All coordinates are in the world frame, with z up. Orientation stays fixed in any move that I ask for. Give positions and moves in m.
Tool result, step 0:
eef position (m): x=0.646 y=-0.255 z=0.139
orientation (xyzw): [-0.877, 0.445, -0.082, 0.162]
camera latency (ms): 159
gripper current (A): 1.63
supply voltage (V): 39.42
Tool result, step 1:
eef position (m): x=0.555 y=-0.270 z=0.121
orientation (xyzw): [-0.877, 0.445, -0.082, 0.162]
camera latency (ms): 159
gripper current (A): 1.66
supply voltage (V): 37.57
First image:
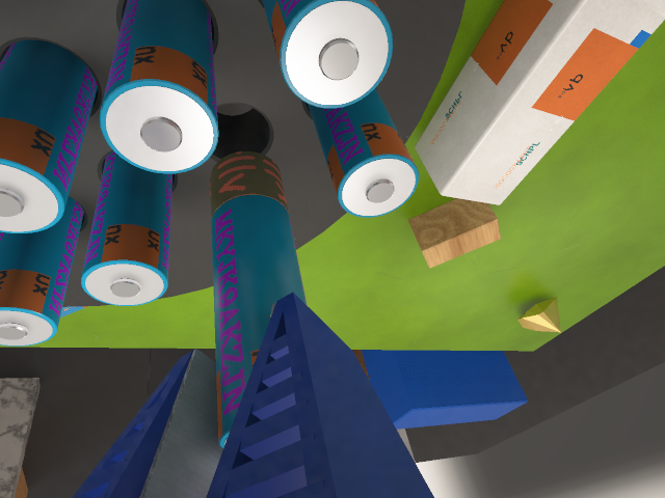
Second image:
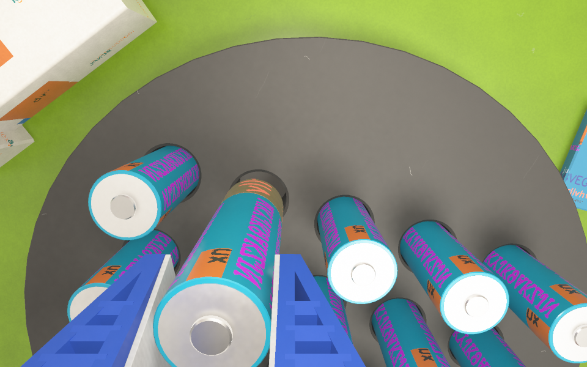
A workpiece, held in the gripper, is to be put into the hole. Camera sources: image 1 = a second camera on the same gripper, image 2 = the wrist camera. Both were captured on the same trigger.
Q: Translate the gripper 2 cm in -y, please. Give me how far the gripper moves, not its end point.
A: x=0.000 y=-0.020 z=0.000

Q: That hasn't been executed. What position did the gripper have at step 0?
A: x=0.646 y=-0.255 z=0.139

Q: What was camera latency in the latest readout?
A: 159 ms

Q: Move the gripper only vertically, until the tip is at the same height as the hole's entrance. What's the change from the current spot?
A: x=0.000 y=0.000 z=-0.017
